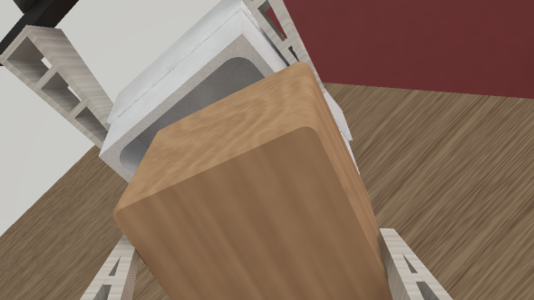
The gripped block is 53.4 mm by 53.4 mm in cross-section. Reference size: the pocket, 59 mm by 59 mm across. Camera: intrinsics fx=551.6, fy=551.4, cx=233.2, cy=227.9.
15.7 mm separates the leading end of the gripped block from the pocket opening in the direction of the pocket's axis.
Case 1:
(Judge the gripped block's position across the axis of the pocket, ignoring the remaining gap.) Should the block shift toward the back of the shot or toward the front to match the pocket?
Toward the back
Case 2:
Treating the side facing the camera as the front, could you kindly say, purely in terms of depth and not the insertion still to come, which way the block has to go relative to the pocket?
Toward the back
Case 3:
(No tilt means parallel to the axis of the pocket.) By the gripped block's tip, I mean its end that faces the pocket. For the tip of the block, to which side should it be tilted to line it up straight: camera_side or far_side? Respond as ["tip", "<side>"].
["tip", "camera_side"]
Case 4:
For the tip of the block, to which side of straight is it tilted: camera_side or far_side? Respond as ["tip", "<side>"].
["tip", "far_side"]
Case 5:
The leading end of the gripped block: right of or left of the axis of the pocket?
Right
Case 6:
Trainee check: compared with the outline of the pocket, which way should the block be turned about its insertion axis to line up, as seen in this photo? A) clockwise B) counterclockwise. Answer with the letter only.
B
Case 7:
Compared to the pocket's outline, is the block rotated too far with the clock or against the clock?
with
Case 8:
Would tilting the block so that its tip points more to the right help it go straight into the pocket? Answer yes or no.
no
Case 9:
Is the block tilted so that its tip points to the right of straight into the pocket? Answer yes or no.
yes
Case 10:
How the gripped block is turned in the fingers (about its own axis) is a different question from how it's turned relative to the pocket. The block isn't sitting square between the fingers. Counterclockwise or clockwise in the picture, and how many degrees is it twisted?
Counterclockwise, 27°
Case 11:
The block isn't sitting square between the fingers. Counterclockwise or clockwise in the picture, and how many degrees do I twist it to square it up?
Clockwise, 27°
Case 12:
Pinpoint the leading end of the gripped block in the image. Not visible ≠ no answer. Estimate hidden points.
(264, 169)
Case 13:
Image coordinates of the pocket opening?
(230, 165)
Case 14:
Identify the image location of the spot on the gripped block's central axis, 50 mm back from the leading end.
(256, 255)
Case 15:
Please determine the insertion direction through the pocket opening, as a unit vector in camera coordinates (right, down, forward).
[0.00, -0.60, 0.80]
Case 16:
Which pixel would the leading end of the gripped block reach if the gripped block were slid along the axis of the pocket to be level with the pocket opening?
(262, 146)
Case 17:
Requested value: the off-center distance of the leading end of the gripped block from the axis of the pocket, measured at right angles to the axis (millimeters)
13.4 mm
